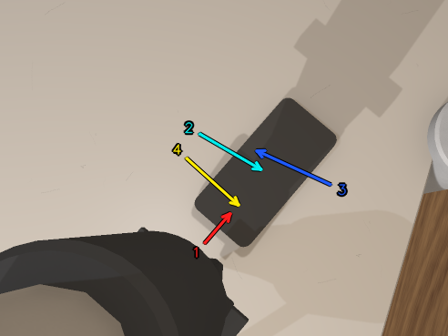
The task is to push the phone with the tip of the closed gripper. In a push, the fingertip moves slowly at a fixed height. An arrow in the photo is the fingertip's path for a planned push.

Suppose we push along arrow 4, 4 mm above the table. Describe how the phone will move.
It slides, and turns counterclockwise by about 25° (seen from above).
